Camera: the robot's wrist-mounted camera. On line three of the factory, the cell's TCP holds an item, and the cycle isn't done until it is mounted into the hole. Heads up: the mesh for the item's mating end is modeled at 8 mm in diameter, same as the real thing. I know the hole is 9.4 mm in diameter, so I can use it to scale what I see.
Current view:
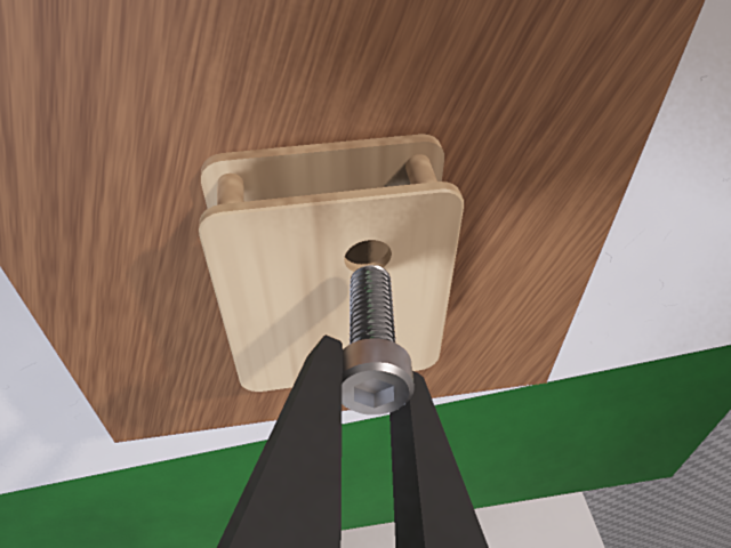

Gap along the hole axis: 5.4 mm
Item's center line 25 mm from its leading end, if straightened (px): (396, 394)
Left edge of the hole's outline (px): (344, 262)
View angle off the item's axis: 40 deg
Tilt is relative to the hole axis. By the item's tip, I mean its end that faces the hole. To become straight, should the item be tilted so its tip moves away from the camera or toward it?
It should be tilted so its tip moves toward the camera.
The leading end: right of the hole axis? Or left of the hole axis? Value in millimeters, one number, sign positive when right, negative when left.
-0.5
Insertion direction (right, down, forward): [-0.15, -0.72, 0.67]
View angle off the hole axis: 47 deg
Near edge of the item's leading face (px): (367, 264)
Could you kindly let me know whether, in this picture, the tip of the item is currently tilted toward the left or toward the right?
The tip is tilted toward the right.
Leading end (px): (370, 279)
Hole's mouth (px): (367, 257)
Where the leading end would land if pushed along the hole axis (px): (365, 259)
